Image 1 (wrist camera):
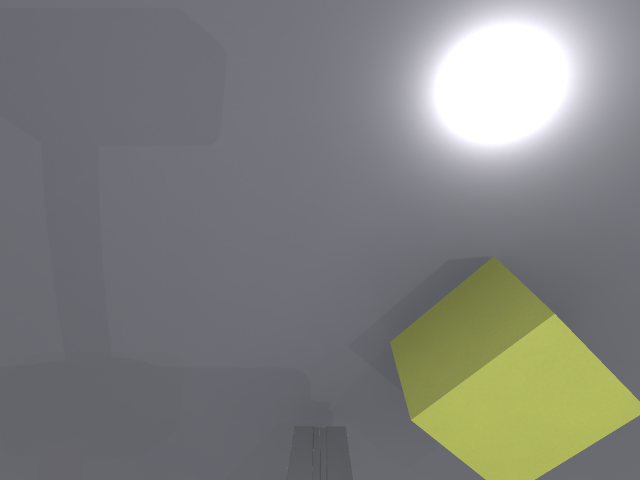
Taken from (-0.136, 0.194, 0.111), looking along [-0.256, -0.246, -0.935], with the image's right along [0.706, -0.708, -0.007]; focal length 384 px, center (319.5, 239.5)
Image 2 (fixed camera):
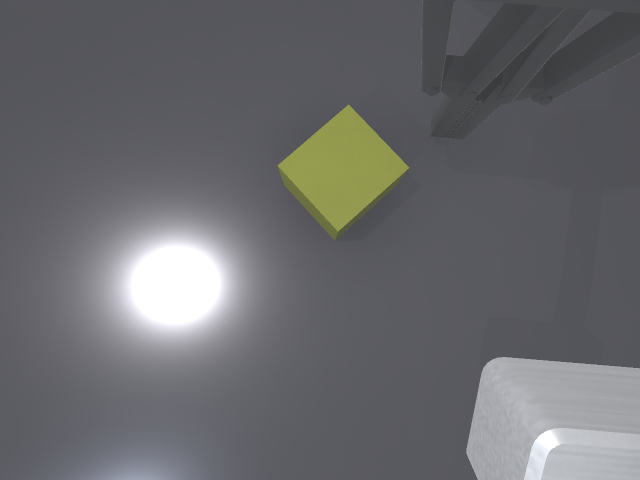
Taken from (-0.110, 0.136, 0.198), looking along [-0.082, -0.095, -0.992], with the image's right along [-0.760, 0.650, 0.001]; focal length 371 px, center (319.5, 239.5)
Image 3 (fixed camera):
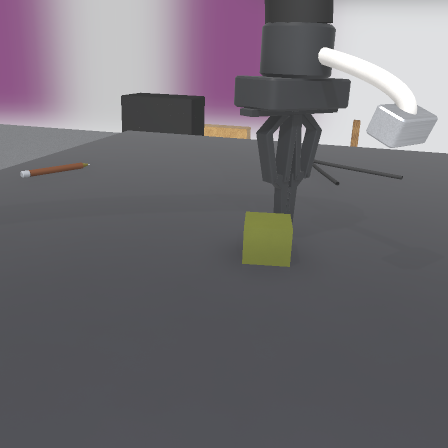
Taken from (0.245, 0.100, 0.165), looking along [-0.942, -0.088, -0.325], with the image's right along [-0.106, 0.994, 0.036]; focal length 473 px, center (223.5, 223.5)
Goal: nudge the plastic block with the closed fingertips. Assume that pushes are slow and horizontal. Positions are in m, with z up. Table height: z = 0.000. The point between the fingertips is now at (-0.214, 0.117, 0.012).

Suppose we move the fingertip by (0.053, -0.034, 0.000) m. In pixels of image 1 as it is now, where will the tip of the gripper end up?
(506, 408)

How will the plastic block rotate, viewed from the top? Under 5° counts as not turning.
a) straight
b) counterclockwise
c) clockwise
b

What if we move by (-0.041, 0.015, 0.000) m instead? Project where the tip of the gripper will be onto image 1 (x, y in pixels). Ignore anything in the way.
(209, 476)
